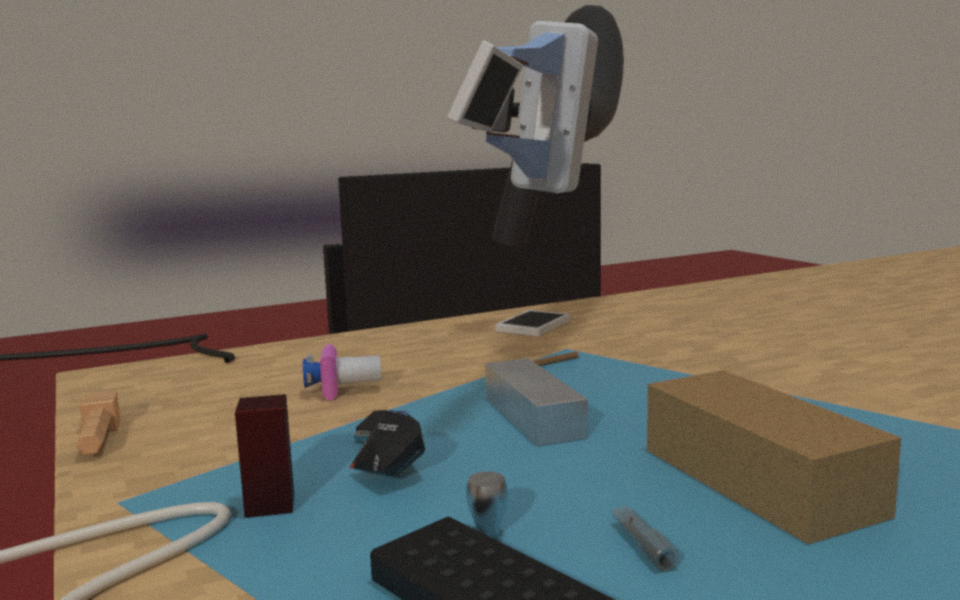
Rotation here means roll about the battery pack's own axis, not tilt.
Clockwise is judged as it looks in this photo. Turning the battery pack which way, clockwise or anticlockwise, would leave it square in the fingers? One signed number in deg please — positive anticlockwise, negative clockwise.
19

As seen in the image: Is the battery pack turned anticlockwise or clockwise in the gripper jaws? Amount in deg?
Clockwise, 19°

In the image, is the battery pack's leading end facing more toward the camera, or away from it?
Toward
